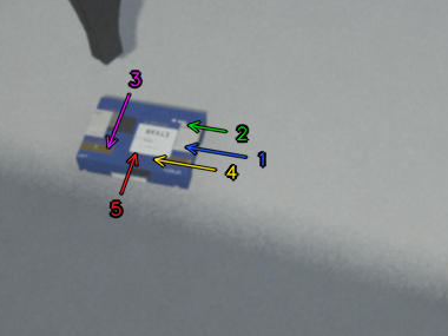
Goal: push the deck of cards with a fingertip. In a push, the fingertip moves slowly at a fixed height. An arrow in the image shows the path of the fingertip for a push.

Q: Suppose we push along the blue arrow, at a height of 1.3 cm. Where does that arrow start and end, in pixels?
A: From (245, 157) to (187, 147)

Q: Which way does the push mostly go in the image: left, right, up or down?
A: left

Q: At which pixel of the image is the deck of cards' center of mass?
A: (143, 141)

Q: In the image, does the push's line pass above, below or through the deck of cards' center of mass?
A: Through it

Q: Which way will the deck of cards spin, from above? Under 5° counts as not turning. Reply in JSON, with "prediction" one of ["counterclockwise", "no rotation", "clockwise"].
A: {"prediction": "no rotation"}
